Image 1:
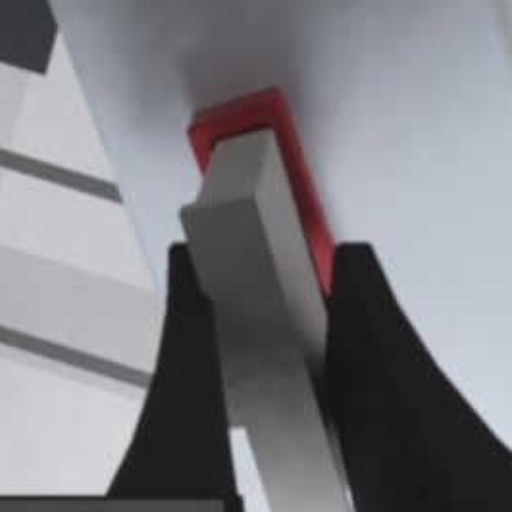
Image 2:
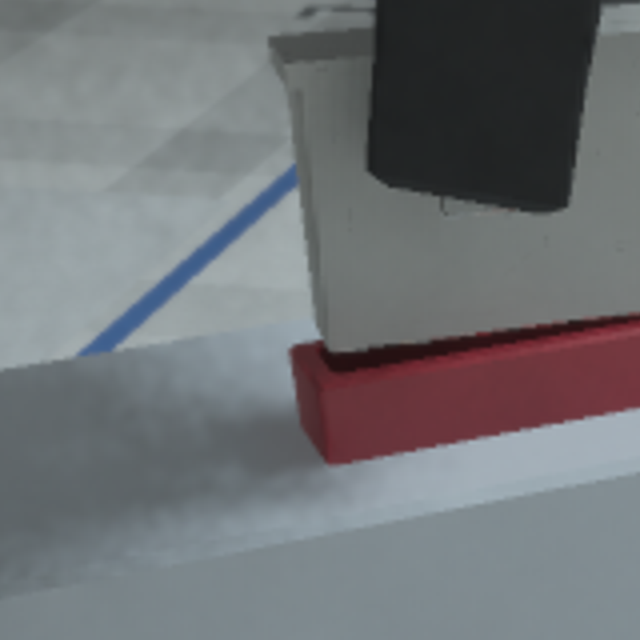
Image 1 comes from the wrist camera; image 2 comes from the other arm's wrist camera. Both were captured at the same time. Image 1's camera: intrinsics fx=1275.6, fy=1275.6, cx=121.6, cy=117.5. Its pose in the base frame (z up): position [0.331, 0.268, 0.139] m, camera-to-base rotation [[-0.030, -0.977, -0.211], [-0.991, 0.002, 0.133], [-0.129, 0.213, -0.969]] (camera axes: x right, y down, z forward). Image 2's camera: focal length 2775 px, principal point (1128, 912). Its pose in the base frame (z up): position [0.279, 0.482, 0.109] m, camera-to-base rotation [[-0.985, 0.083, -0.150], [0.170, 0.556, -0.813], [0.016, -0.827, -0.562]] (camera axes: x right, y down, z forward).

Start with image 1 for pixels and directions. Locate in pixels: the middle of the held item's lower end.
(282, 268)
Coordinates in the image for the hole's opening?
(283, 264)
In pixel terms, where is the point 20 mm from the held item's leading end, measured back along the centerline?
(270, 359)
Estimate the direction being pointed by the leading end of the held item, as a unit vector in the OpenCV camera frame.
[0.17, -0.25, 0.95]
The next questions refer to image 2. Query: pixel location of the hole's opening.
(495, 331)
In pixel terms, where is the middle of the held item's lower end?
(494, 318)
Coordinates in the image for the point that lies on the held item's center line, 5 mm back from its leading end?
(490, 259)
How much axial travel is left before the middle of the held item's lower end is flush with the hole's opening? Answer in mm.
1.1 mm
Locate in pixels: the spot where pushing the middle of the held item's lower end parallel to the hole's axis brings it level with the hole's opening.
(496, 331)
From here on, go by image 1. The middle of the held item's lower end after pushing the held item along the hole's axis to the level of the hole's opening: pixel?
(283, 265)
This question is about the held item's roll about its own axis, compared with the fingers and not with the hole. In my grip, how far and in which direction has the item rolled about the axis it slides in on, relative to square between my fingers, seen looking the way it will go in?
17° counterclockwise
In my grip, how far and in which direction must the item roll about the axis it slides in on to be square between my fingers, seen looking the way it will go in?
17° clockwise
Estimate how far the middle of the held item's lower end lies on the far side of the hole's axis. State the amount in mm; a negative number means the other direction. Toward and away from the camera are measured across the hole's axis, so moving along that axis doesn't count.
0.1
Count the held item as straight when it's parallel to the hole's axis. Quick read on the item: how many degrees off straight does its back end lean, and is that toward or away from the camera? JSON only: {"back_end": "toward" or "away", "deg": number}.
{"back_end": "away", "deg": 2}
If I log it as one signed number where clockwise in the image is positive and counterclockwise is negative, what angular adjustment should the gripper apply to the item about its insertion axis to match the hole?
-3°
